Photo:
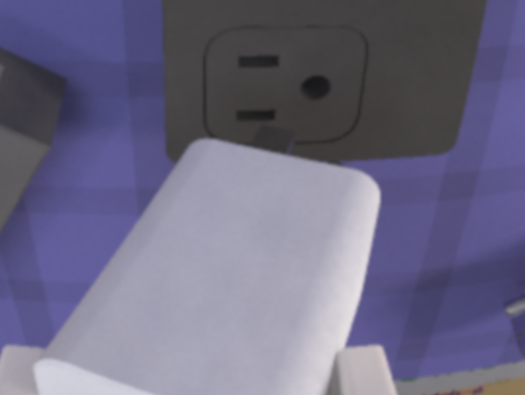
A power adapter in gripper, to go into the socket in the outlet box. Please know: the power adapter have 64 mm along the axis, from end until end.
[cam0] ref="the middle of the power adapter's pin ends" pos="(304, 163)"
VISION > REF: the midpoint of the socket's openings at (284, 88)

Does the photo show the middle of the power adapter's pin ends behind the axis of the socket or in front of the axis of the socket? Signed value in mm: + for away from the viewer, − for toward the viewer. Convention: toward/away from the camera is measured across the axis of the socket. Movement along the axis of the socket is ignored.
7
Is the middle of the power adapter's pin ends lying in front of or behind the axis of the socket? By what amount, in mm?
7 mm behind
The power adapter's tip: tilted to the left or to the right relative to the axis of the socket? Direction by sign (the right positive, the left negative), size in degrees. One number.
21
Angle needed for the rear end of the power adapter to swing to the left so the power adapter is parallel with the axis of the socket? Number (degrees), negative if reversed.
-21
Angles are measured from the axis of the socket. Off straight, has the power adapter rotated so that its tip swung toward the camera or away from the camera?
Away from the camera
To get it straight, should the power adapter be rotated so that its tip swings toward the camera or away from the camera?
Toward the camera
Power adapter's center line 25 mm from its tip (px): (262, 258)
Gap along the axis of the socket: 14 mm
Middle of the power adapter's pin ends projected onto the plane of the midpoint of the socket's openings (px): (295, 115)
